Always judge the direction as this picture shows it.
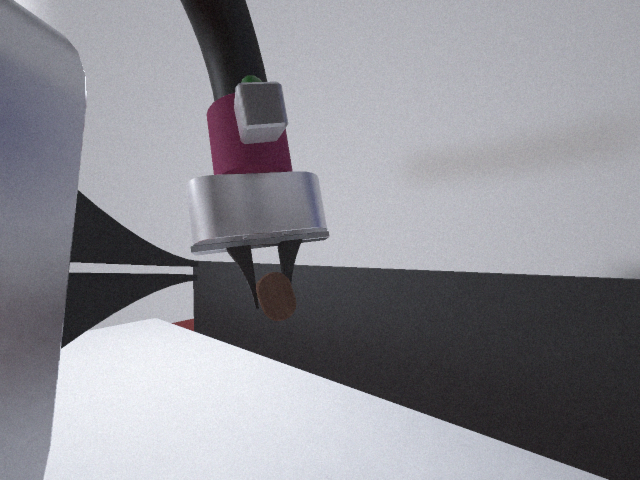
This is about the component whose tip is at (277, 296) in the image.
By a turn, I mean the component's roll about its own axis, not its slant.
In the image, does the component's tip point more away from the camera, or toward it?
toward
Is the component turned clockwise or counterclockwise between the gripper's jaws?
counterclockwise
